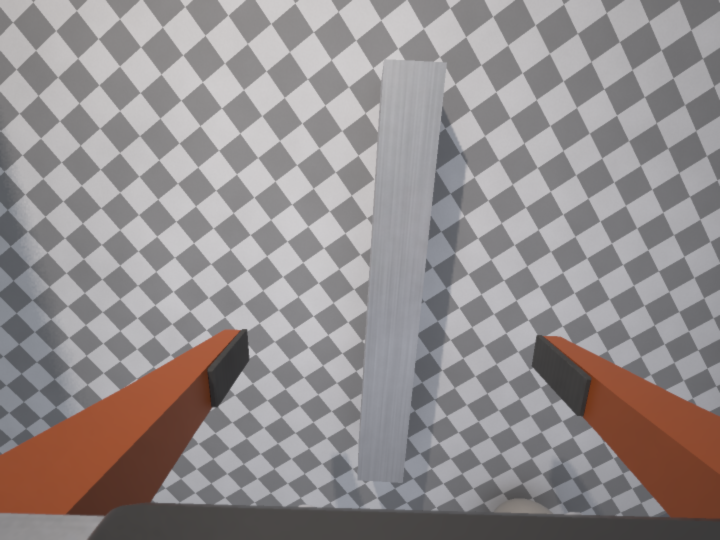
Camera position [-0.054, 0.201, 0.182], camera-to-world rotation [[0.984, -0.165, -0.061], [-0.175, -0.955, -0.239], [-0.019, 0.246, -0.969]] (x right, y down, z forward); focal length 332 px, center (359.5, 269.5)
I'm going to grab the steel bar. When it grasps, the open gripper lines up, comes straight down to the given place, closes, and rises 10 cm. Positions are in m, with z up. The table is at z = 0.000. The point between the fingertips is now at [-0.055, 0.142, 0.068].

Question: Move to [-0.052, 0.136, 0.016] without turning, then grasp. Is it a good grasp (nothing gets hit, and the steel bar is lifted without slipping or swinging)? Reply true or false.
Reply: true
